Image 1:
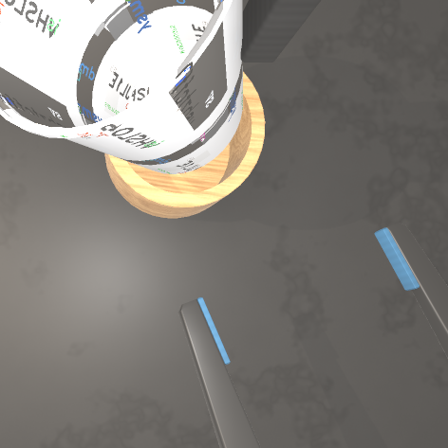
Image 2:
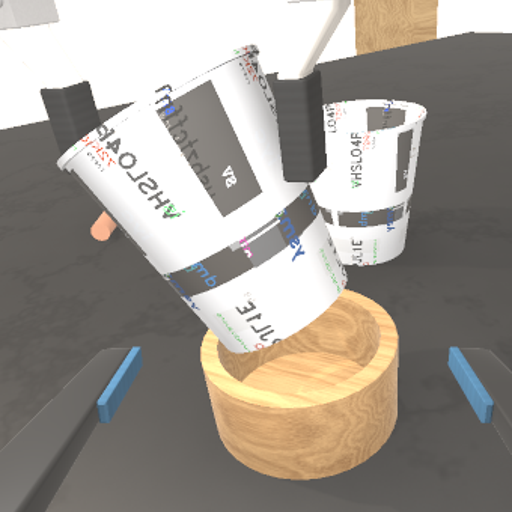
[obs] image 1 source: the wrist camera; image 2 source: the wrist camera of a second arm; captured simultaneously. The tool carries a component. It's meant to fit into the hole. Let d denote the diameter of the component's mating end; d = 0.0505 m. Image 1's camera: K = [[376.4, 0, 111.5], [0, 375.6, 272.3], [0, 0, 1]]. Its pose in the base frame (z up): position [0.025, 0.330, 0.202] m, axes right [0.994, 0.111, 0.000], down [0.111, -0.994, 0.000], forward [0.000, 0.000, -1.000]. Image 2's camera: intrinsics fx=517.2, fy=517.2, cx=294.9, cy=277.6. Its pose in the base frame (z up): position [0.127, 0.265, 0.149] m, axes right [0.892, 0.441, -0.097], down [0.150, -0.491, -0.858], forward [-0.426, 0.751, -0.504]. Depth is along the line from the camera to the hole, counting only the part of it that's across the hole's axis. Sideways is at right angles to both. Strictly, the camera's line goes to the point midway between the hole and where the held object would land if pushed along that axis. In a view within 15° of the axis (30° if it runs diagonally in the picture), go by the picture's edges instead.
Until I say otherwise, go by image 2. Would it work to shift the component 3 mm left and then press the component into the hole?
Not yet. That move goes the wrong way. Swing the component's rear end 23.4° right and 12.1° closer to the camera, pivoting on its lower end. Shift the component 3 mm right. Then guide it straight in.
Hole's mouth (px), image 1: (184, 126)
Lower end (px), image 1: (179, 113)
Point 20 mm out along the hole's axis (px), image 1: (194, 106)
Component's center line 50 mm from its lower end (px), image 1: (132, 47)
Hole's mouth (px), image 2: (298, 335)
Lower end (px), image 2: (285, 307)
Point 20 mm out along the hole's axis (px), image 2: (292, 290)
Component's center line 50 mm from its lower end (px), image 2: (210, 188)
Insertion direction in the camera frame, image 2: [0.10, 0.86, 0.50]
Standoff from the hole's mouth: 11 mm
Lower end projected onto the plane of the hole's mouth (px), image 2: (288, 332)
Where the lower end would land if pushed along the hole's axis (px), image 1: (174, 124)
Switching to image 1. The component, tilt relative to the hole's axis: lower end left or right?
Right
